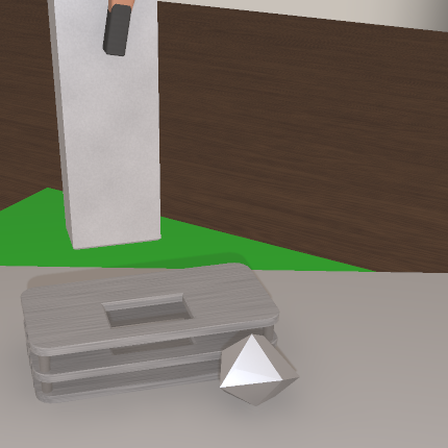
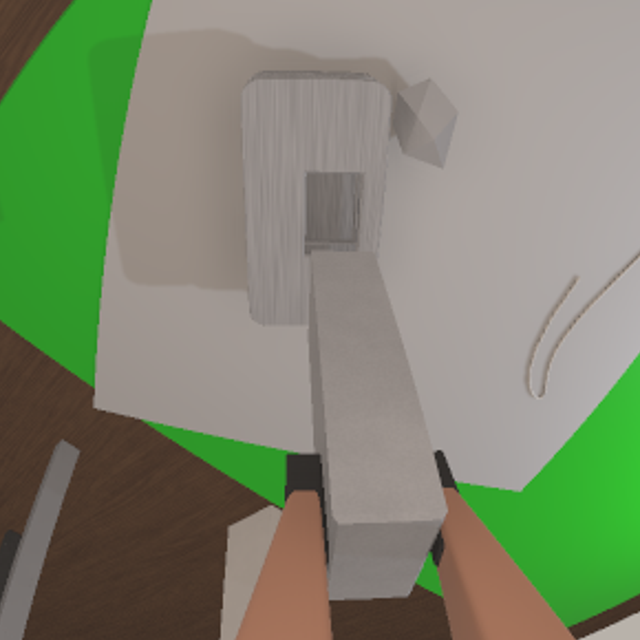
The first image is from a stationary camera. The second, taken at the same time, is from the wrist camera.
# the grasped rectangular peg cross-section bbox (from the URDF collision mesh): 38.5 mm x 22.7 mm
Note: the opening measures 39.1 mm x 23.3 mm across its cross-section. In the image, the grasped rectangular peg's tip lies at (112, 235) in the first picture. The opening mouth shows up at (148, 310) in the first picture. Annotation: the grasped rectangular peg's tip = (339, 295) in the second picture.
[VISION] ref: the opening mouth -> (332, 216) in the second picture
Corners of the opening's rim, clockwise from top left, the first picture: (103, 303), (182, 293), (194, 317), (112, 328)

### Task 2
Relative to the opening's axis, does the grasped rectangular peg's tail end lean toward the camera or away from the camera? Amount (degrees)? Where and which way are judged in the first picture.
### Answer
0°
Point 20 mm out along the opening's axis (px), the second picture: (336, 235)

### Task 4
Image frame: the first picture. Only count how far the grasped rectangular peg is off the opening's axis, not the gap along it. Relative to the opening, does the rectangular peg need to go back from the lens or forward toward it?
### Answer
Back from the lens, 2.9 mm.

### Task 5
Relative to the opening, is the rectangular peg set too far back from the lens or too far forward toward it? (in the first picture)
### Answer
Too far forward toward the lens, 2.9 mm.

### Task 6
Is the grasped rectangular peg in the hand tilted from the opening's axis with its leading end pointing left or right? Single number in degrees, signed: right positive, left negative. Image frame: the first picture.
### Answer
0

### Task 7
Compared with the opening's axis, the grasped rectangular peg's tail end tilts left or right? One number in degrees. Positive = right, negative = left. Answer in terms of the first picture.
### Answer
0
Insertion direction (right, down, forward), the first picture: [0.03, 0.83, 0.56]
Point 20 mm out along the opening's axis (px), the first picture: (147, 272)
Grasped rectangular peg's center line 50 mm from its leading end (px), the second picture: (353, 383)
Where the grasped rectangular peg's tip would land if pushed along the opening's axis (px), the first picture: (116, 314)

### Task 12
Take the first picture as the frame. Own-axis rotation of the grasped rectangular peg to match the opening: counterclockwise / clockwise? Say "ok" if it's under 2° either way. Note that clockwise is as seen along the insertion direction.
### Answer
ok
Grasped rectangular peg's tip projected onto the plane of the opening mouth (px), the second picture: (331, 248)
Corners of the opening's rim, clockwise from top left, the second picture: (306, 173), (362, 175), (356, 257), (304, 256)
